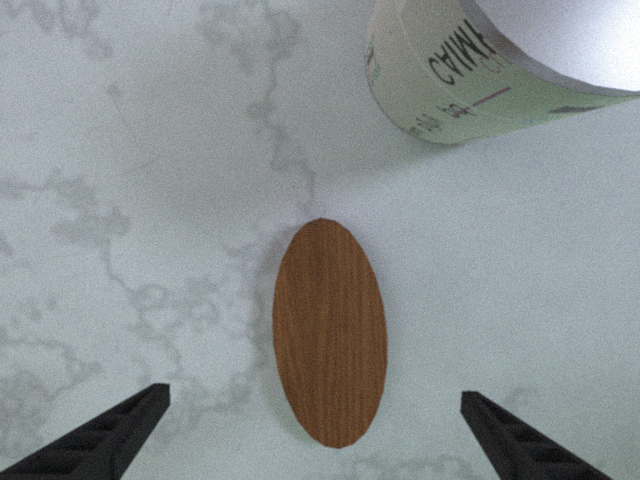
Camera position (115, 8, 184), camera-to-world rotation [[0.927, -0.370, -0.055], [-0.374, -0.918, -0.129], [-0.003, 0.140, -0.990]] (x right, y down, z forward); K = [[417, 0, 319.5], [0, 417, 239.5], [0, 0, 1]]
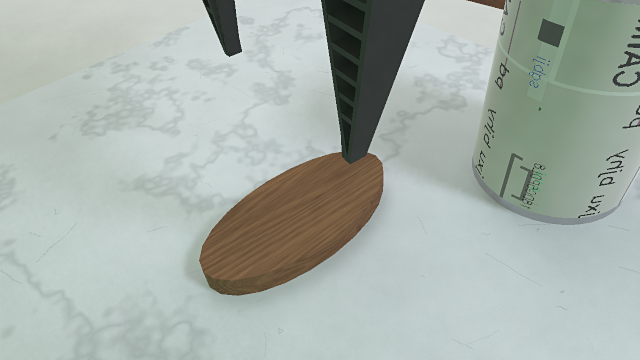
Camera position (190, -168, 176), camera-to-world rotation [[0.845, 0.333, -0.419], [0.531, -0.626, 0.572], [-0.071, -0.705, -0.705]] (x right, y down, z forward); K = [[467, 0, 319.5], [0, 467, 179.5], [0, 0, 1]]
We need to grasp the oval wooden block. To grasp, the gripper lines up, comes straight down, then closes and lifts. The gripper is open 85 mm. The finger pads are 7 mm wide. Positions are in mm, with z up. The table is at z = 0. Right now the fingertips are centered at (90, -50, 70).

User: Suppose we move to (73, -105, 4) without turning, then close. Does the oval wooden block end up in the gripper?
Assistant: No

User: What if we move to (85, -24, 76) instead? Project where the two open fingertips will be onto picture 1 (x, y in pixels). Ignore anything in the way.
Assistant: (105, 330) and (418, 338)

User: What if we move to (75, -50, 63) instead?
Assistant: (133, 400) and (406, 407)

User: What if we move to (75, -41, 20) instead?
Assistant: (171, 326) and (378, 331)

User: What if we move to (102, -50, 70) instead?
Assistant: (206, 380) and (497, 387)

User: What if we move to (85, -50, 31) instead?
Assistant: (193, 348) and (413, 353)
